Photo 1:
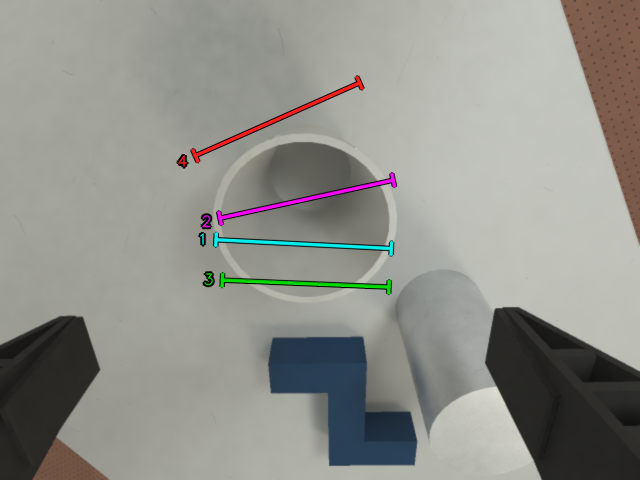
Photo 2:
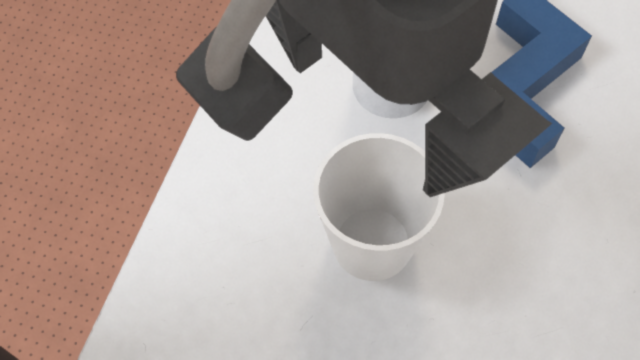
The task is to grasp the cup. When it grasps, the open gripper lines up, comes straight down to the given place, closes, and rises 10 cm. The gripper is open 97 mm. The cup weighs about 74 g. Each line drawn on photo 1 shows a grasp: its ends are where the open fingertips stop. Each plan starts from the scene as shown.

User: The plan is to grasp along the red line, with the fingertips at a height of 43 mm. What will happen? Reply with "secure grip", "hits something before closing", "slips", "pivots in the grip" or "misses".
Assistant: slips

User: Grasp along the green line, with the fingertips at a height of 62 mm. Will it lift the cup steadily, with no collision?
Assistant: No.
